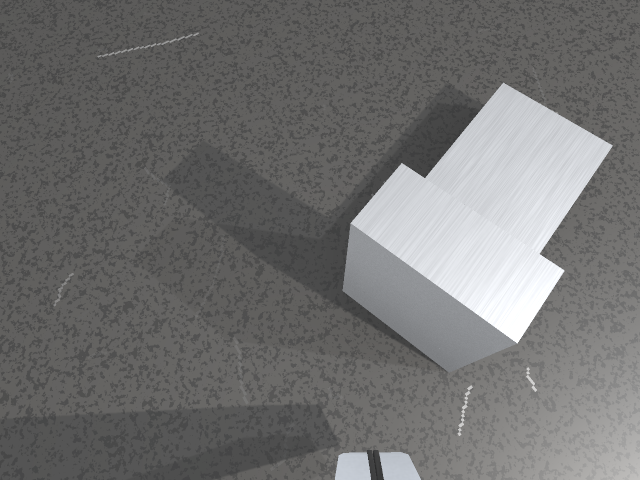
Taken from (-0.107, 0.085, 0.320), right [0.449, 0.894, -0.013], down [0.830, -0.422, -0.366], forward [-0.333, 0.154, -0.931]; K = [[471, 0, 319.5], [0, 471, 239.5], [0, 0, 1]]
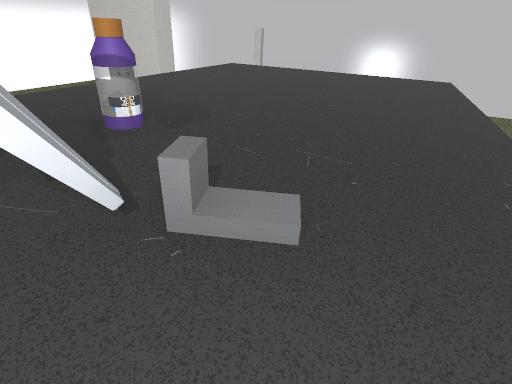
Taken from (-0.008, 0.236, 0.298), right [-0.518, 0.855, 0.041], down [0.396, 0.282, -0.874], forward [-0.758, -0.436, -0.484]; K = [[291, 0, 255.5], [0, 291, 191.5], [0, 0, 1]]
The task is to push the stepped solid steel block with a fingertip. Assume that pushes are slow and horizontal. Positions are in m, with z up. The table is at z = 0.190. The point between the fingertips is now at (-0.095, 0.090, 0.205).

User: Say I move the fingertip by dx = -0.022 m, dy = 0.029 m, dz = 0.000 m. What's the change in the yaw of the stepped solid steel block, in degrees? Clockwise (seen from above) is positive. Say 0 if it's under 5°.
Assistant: 0

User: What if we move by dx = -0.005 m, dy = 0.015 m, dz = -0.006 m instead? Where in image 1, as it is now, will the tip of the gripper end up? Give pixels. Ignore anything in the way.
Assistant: (416, 413)

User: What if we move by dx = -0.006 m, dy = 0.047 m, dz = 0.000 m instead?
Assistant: (532, 341)

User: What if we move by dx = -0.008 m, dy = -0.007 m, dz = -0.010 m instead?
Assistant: (329, 445)
